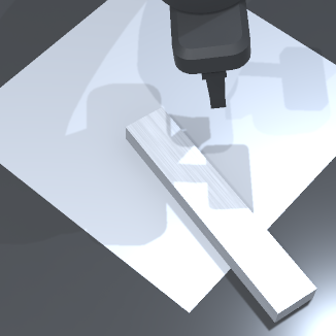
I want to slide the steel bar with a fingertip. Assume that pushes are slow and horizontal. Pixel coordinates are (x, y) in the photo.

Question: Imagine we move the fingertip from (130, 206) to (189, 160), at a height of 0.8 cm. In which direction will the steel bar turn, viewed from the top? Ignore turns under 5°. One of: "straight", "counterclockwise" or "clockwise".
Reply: clockwise

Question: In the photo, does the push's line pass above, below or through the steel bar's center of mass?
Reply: Above it

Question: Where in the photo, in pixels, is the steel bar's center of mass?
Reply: (215, 208)
